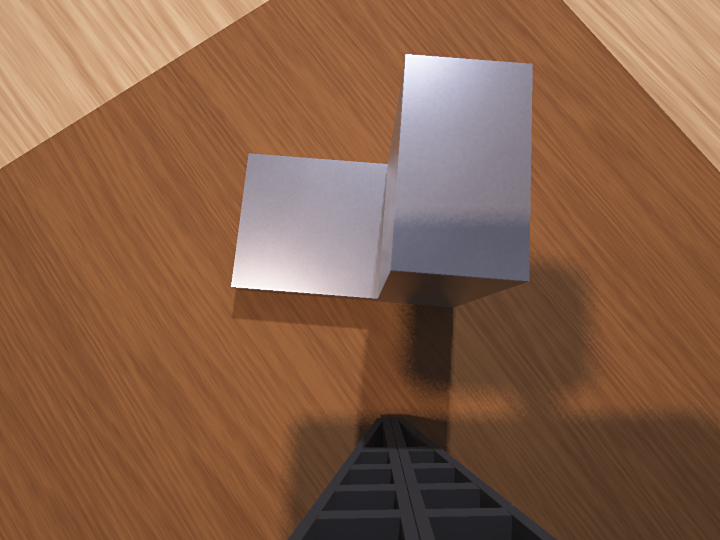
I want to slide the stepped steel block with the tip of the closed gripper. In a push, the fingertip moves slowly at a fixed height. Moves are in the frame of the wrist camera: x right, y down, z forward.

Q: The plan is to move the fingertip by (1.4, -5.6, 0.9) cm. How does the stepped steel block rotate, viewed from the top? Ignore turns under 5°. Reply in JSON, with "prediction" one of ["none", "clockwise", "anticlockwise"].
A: {"prediction": "anticlockwise"}

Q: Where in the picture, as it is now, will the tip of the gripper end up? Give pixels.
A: (427, 262)
